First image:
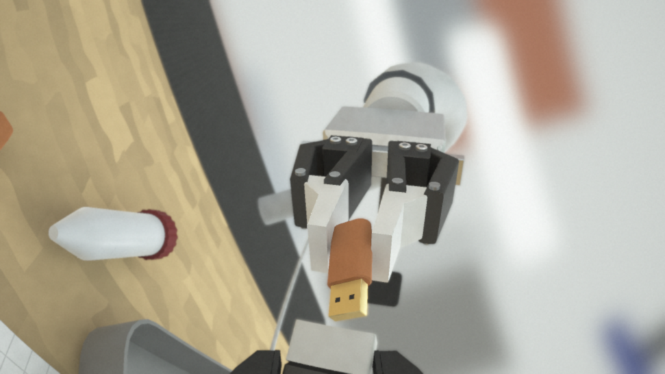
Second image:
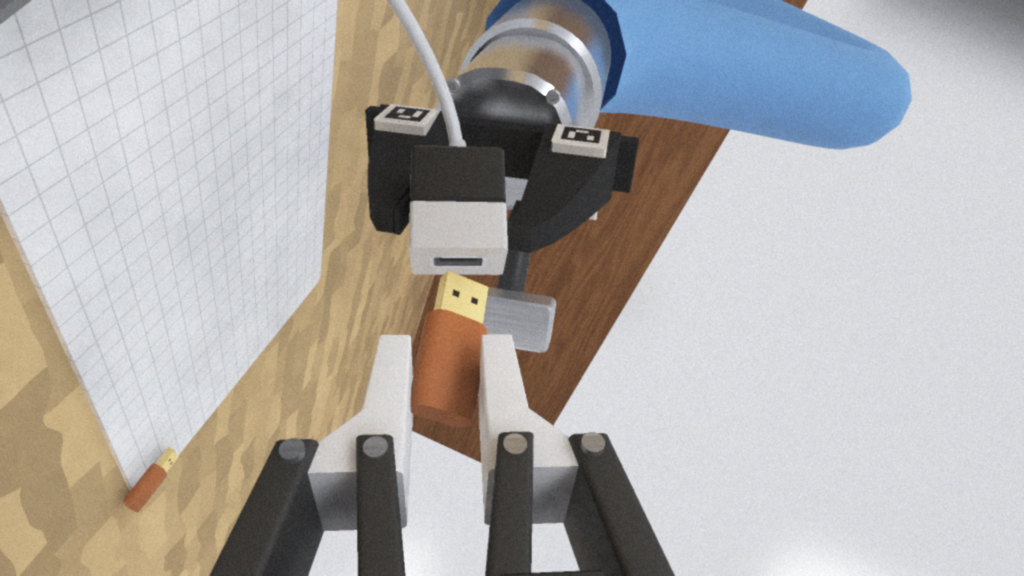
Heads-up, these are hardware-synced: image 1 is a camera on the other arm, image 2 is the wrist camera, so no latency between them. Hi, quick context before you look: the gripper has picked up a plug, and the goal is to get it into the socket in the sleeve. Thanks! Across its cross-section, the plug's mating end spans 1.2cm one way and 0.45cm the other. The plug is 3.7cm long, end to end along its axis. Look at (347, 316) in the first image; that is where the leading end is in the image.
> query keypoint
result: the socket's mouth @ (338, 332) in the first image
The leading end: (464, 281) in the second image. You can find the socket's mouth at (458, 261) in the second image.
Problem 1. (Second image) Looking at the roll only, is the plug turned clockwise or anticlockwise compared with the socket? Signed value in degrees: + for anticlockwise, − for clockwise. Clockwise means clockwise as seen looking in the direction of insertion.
-25
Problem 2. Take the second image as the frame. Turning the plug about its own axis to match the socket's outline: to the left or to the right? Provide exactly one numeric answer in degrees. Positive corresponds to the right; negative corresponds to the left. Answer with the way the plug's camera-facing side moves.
-25
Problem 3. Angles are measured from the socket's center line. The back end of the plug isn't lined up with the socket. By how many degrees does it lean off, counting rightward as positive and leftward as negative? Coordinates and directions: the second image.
-9°
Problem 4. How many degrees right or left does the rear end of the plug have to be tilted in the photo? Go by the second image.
9° right.
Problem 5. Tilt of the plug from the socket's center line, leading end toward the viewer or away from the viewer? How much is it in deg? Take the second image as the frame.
10° away
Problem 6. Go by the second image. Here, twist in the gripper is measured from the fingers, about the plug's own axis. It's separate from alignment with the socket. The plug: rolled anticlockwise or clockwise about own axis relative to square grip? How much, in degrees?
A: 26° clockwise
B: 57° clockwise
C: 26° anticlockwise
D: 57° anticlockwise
A
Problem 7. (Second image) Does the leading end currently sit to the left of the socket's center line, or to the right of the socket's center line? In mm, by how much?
1.7 mm right
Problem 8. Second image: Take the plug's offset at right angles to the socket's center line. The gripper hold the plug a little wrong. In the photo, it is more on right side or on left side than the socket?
Right side
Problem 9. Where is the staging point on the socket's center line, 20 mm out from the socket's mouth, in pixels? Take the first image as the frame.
(350, 275)
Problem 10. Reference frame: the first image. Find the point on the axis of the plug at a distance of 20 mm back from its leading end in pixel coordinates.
(350, 264)
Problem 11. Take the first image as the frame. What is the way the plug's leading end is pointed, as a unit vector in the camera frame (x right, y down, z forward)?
[-0.07, 0.73, -0.68]
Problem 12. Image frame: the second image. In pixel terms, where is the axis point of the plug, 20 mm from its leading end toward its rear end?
(452, 351)
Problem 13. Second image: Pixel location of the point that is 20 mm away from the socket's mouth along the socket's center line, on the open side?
(458, 334)
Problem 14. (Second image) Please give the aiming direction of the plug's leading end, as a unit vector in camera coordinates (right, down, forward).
[0.11, -0.84, 0.52]
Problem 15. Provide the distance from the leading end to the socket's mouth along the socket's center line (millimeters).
5.7
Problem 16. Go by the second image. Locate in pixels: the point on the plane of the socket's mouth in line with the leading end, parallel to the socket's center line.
(464, 261)
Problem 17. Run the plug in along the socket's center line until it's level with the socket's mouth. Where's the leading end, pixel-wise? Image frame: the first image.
(343, 333)
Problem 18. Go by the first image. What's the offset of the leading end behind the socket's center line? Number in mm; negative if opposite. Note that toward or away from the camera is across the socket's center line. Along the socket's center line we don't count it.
-0.1
